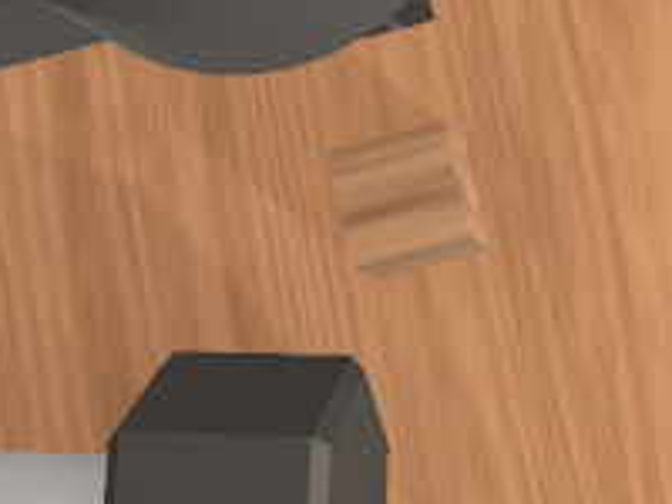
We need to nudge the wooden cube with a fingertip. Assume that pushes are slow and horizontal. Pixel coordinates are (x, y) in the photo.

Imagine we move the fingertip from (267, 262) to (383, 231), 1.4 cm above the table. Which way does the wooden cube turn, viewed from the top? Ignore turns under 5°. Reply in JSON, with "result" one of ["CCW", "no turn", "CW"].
{"result": "CCW"}
